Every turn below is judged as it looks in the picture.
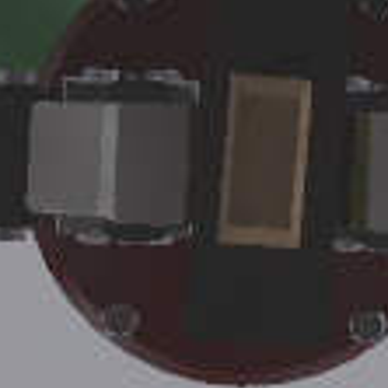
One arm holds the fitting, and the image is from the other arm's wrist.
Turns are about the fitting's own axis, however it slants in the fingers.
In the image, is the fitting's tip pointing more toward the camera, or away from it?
toward
